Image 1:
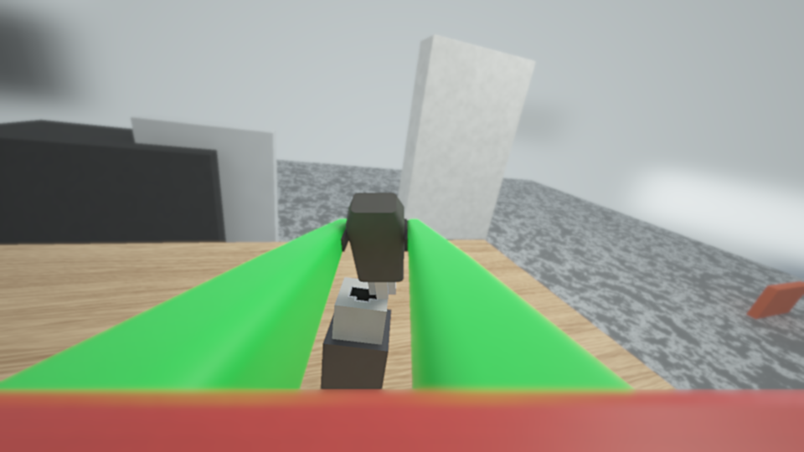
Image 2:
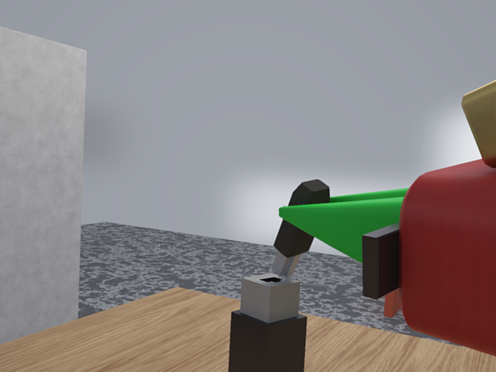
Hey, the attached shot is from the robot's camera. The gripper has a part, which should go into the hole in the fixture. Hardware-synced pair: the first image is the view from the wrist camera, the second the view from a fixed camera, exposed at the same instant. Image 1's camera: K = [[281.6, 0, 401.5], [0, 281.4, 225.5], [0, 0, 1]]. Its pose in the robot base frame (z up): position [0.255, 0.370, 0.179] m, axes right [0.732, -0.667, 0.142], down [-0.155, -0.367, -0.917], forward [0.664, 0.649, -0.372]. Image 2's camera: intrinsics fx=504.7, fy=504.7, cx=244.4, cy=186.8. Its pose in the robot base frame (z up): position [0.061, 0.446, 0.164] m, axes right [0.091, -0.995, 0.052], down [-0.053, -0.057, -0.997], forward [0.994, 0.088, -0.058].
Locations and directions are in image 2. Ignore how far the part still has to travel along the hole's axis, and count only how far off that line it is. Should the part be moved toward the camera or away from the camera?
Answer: toward the camera

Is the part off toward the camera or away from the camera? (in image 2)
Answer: away from the camera

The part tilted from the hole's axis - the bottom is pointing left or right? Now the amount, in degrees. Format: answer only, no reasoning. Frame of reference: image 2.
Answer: Left, 14 degrees

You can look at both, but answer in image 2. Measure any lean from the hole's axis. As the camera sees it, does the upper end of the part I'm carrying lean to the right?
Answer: Yes

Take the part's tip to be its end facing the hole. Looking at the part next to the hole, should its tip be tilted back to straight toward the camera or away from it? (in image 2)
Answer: Its tip should be tilted back toward the camera.

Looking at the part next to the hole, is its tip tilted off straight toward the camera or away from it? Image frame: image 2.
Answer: Its tip is tilted off away from the camera.
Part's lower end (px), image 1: [383, 288]
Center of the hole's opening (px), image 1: [364, 293]
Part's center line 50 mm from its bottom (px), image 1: [375, 211]
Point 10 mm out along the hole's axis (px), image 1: [366, 274]
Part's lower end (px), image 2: [282, 270]
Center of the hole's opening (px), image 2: [271, 279]
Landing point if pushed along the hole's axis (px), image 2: [282, 277]
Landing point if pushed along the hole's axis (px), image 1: [382, 295]

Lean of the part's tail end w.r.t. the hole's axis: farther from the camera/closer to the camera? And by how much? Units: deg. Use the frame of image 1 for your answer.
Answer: Closer, 27 degrees

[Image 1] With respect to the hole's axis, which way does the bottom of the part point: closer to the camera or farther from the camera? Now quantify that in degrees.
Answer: Farther, 27 degrees
